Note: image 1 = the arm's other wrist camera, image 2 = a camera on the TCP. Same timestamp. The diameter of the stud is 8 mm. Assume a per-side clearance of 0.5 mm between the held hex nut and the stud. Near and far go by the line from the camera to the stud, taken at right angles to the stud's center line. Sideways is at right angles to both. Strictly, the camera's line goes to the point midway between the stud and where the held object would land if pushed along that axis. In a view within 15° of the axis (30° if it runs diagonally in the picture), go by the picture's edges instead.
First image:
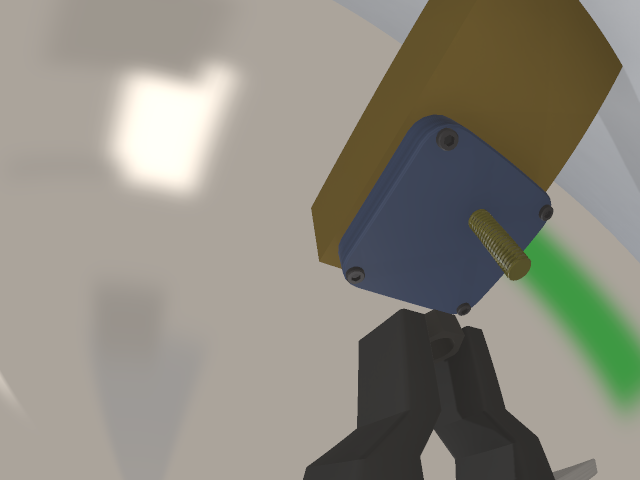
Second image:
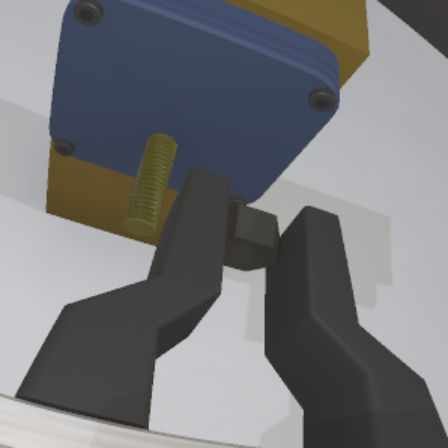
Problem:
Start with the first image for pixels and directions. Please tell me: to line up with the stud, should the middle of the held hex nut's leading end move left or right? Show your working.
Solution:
Leading end at (428, 328), stud at (520, 270)
Gap along the axis ≈ 3.9 mm
Pushed straight on, it lands at (423, 316)
Its miss has a component of 107.6 px left
Scale that way ≈ 3.83 px/mm
Offset = 107.6 / 3.83 = 28.1 mm
Final answer: right
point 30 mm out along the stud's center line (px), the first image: (582, 361)
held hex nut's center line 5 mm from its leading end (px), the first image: (434, 343)
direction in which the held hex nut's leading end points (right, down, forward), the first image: [-0.09, -0.60, 0.79]
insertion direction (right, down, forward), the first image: [-0.09, -0.60, 0.79]
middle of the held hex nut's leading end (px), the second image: (245, 223)
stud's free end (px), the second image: (139, 228)
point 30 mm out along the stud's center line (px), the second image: (110, 357)
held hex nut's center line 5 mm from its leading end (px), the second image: (241, 246)
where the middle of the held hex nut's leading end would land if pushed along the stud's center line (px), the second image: (247, 206)

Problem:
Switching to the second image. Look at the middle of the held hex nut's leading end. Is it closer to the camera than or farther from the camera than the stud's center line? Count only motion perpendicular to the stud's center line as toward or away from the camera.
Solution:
closer

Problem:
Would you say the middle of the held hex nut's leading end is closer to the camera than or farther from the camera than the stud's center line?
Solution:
closer
